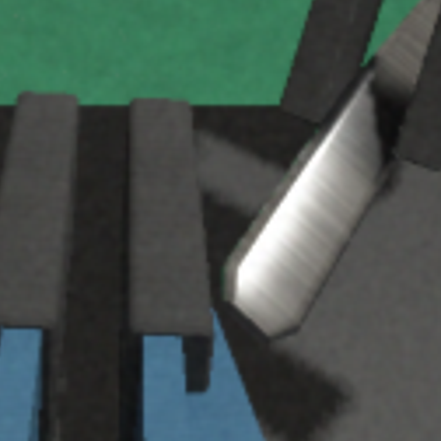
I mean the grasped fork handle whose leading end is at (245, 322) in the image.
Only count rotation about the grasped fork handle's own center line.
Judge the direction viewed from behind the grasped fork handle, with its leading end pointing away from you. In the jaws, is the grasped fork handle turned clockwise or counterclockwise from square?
Counterclockwise
